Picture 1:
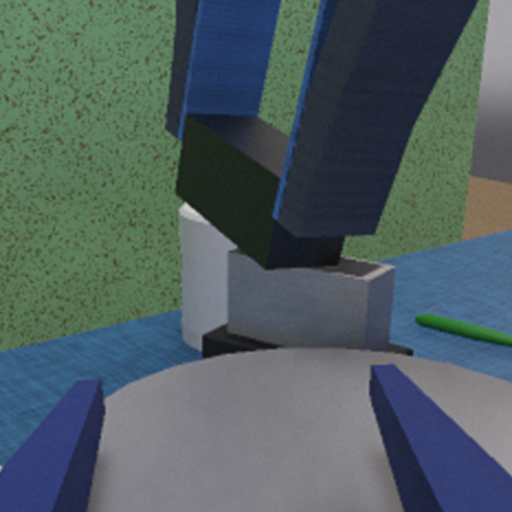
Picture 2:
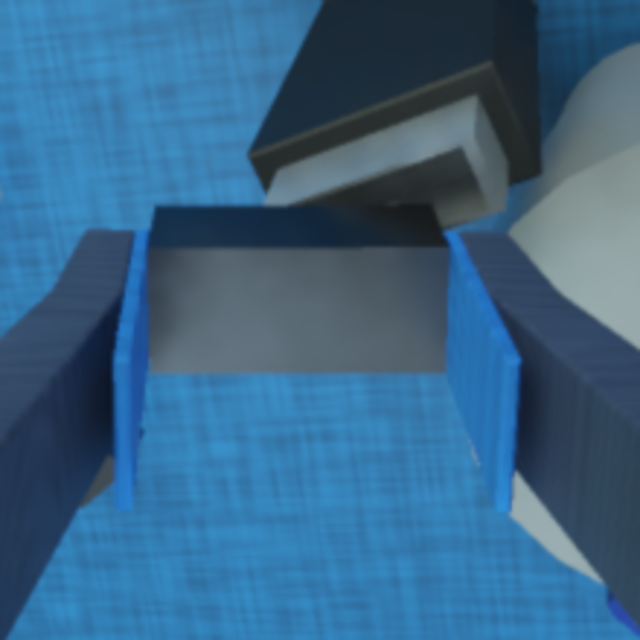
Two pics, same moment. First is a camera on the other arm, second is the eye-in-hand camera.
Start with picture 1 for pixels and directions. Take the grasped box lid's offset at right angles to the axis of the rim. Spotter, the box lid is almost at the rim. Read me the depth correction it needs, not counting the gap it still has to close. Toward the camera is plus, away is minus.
+6.1 mm
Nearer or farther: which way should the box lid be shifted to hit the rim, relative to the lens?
Nearer
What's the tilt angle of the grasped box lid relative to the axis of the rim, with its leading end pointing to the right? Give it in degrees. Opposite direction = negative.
-10
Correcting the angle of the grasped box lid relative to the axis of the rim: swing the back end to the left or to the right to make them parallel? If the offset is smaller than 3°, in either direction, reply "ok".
left
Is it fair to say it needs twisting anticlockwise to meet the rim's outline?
Yes
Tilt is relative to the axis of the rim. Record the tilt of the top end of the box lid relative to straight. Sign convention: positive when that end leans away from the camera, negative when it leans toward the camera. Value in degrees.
-6°
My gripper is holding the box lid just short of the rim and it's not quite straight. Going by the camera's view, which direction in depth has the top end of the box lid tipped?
Toward the camera
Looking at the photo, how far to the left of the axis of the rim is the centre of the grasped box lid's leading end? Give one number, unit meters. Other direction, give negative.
0.0117
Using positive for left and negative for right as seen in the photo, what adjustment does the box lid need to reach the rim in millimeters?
-11.7 mm
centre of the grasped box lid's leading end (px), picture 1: [252, 228]
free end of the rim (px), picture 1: [309, 258]
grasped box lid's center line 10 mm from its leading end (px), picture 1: [261, 181]
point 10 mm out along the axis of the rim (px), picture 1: [311, 209]
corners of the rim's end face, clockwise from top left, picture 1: [227, 251], [258, 240], [395, 266], [368, 280]
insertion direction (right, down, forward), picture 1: [-0.02, 0.91, 0.42]
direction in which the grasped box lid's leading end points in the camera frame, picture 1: [-0.19, 0.84, 0.51]
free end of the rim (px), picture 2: [380, 212]
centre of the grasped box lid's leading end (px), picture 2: [293, 262]
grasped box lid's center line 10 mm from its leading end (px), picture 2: [295, 289]
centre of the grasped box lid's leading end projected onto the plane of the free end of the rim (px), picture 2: [297, 249]
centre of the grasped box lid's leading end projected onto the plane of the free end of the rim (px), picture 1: [252, 249]
